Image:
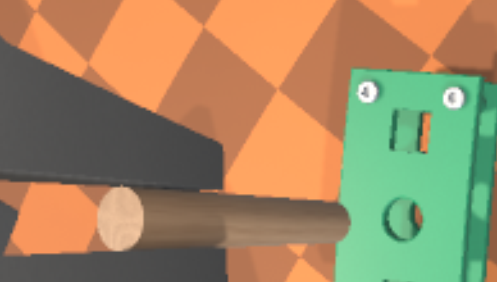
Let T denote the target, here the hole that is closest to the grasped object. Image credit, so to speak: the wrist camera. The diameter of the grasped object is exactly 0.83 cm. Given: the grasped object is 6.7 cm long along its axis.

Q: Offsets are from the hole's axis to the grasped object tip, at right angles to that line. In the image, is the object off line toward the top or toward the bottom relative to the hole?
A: Toward the top
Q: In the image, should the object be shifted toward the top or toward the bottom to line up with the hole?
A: Toward the bottom
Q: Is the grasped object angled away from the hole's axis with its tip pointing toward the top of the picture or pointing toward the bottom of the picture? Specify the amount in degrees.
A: 4 degrees down
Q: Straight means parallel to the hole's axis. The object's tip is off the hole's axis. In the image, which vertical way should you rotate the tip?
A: Up
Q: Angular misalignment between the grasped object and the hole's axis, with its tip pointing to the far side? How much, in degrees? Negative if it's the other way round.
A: 1
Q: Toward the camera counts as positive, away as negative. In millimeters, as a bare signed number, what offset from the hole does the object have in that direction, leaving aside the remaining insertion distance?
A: -3.3
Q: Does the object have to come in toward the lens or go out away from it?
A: in
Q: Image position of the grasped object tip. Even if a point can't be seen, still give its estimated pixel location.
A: [331, 222]
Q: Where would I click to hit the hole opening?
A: [402, 219]
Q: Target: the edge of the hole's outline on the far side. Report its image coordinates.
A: [383, 222]
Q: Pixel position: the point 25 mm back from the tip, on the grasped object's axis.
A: [270, 221]
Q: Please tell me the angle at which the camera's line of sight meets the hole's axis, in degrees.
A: 21
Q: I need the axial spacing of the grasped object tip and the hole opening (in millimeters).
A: 30.6
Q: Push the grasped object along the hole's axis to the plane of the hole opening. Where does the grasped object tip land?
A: [388, 213]
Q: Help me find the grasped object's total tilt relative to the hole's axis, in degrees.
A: 4
